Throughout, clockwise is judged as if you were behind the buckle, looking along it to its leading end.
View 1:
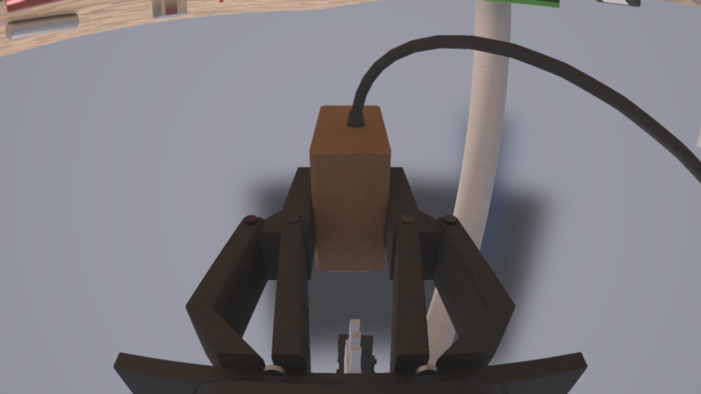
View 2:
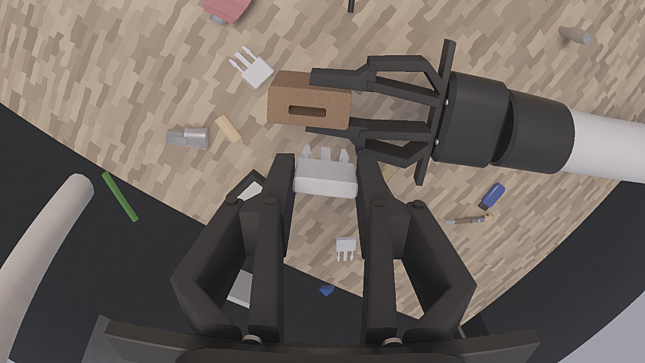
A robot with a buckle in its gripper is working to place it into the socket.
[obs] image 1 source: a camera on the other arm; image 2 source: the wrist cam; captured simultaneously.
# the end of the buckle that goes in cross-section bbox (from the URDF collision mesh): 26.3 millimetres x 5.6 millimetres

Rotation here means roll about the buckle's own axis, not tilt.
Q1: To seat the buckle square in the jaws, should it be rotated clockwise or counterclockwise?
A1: Counterclockwise
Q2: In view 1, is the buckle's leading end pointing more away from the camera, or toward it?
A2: Toward
